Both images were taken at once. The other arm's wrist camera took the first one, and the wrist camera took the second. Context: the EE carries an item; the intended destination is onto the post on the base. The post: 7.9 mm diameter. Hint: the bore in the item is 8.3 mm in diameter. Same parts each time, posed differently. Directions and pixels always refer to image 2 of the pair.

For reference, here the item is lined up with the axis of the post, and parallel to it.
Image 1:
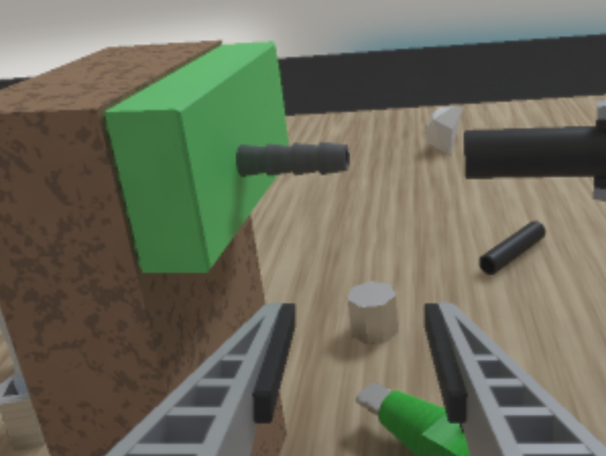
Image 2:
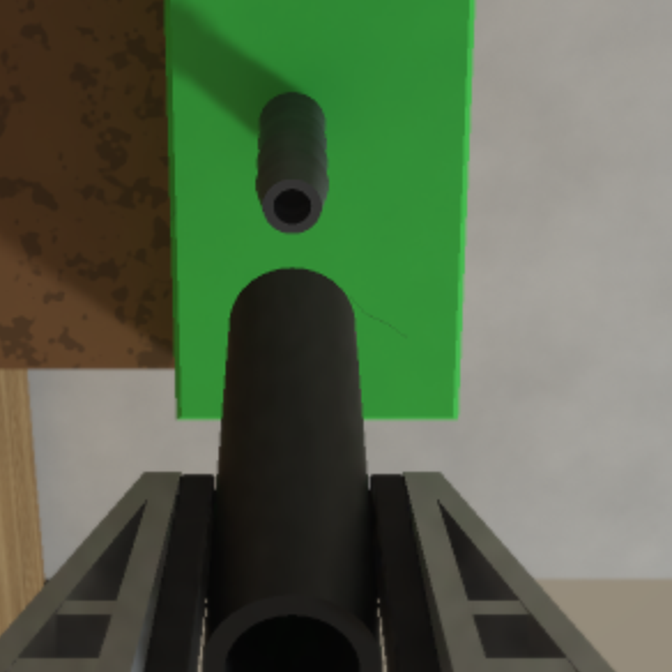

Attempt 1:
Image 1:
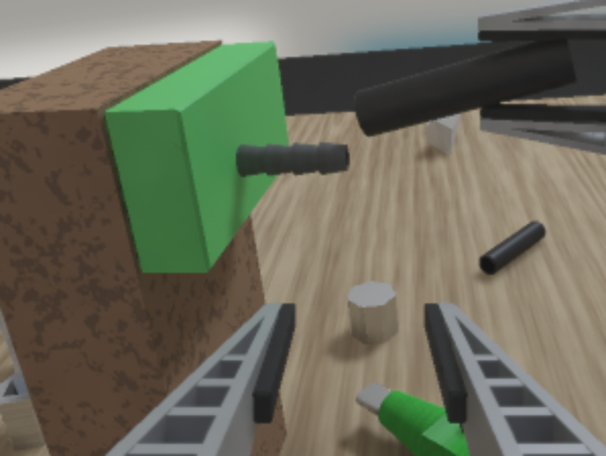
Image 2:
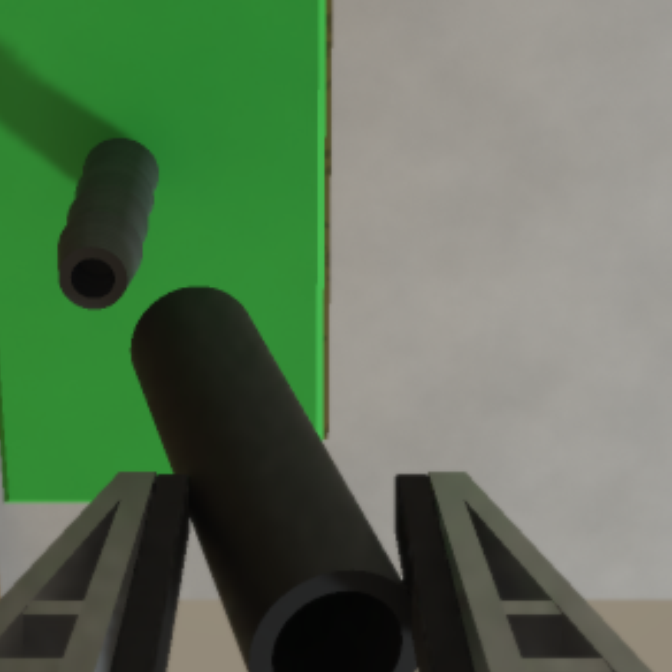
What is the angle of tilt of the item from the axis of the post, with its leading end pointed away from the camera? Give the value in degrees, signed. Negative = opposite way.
6
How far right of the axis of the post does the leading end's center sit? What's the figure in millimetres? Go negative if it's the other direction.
10
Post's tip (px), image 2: (92,278)
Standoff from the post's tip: 4 mm

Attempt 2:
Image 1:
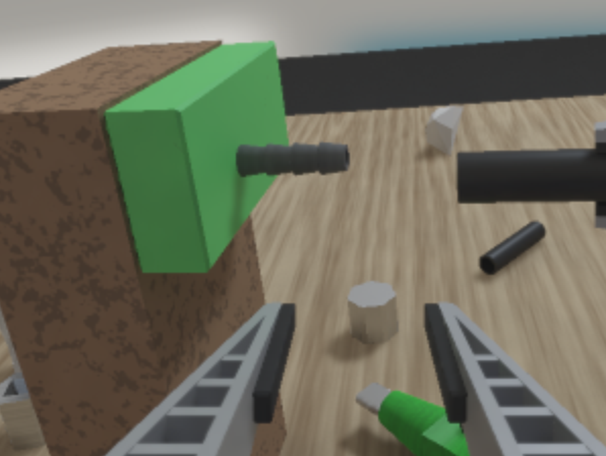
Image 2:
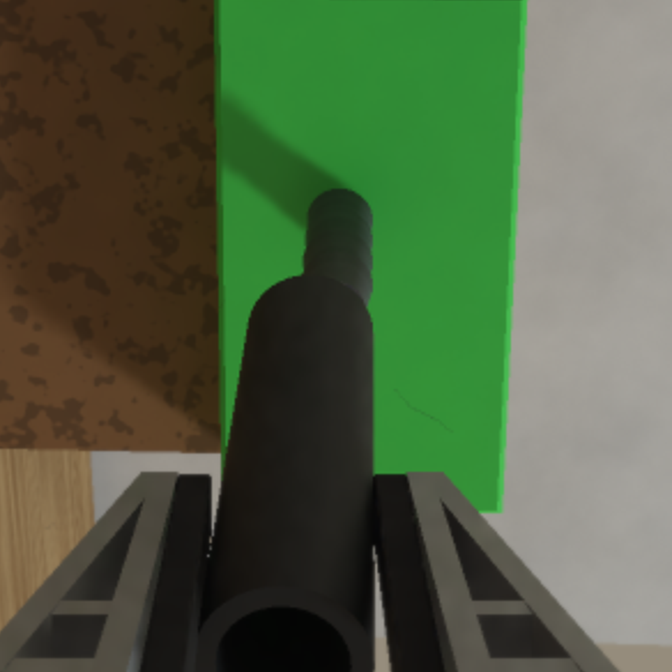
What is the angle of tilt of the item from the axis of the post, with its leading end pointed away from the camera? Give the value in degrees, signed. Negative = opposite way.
0
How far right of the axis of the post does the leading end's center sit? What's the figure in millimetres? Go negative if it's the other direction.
-2
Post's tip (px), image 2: (335,308)
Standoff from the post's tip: 26 mm

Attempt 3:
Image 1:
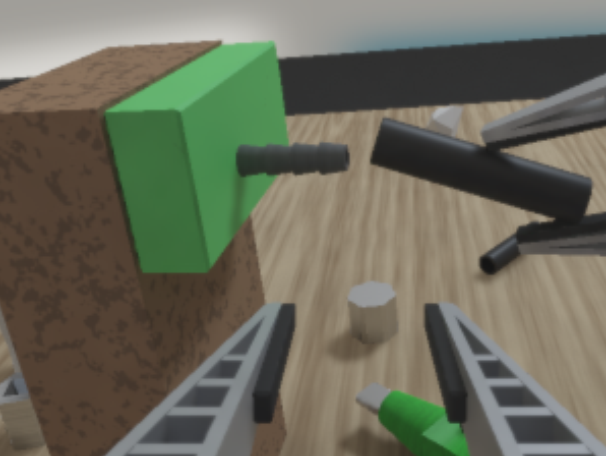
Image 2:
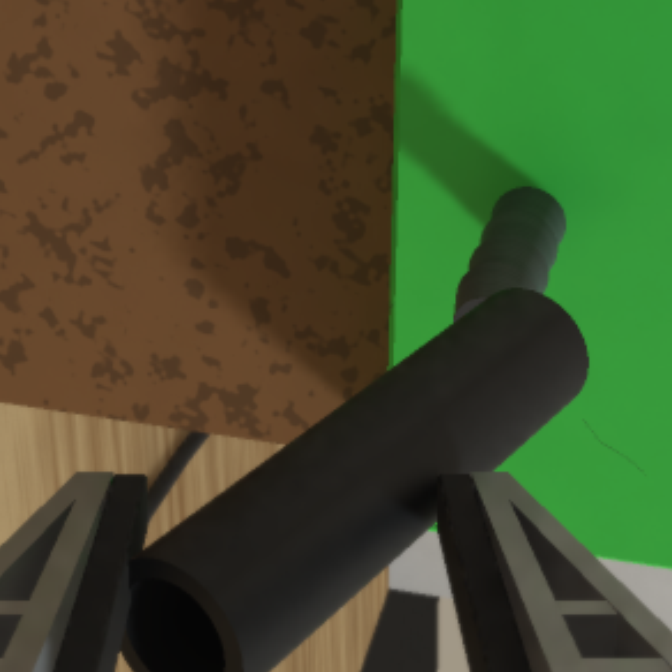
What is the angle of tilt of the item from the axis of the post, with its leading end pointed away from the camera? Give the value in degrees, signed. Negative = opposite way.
-6
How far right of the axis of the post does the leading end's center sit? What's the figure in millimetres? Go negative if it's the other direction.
4
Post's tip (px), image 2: (486,329)
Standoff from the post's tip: 8 mm
